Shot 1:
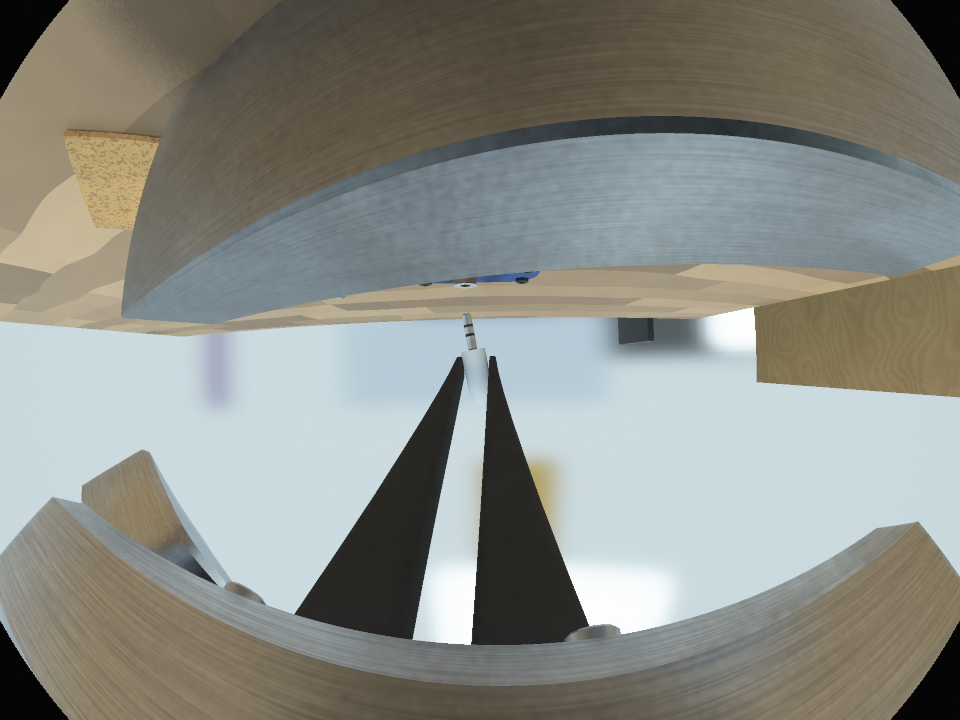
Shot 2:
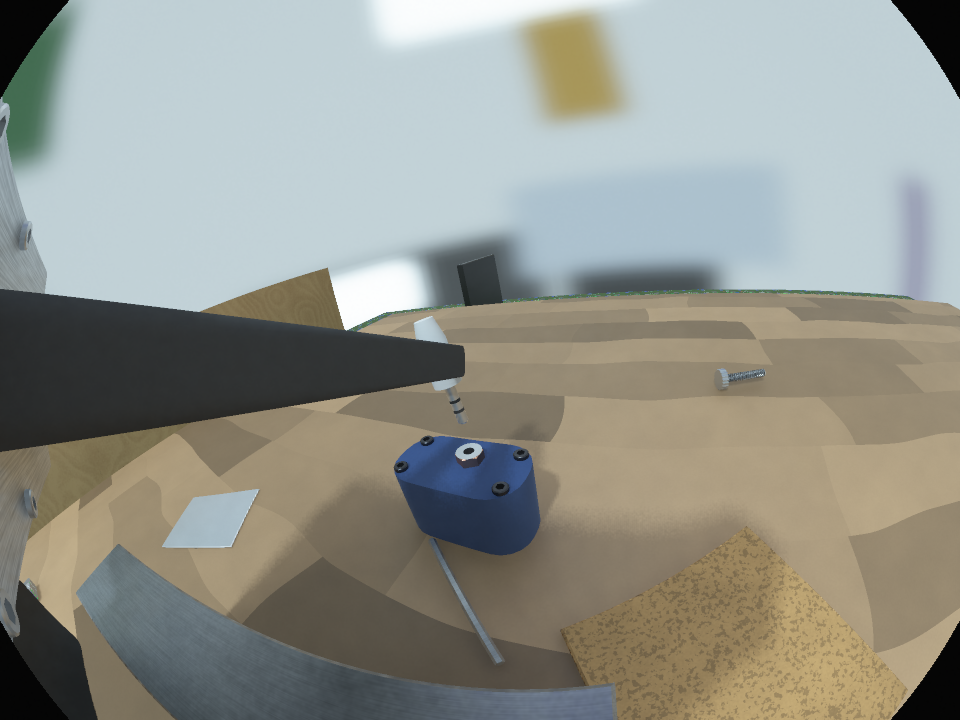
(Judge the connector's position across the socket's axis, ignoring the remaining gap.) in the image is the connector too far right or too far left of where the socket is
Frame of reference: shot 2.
too far right

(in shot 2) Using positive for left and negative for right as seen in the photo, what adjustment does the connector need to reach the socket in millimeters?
+0.8 mm

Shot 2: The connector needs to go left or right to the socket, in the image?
Left

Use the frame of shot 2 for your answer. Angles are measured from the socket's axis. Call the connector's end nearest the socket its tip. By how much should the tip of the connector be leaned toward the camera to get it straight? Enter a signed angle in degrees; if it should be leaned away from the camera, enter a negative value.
-6°

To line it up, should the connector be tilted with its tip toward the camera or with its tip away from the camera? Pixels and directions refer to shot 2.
Tilt it 6° with its tip away from the camera.

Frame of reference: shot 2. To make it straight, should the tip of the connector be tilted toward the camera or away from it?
The tip should be tilted 6° away from the camera.

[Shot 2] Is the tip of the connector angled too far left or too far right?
Too far right

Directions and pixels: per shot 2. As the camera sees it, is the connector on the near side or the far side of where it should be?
the far side

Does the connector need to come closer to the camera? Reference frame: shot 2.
Yes.

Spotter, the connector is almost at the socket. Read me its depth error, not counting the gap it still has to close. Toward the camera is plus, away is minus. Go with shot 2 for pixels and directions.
-1.1 mm
